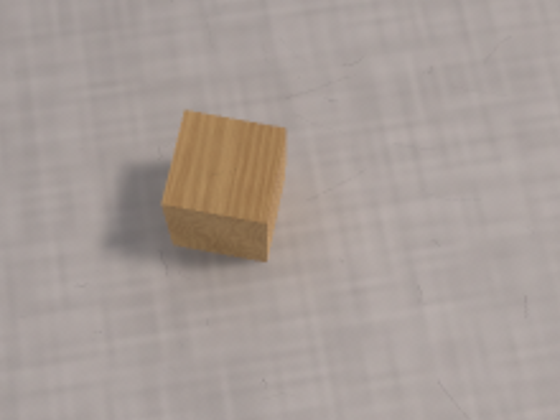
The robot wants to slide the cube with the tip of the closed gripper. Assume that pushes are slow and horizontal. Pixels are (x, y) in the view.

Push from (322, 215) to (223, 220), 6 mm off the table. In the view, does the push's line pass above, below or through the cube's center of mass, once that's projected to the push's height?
Below it

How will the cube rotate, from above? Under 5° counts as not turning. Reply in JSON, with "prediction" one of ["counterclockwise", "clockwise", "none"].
{"prediction": "clockwise"}
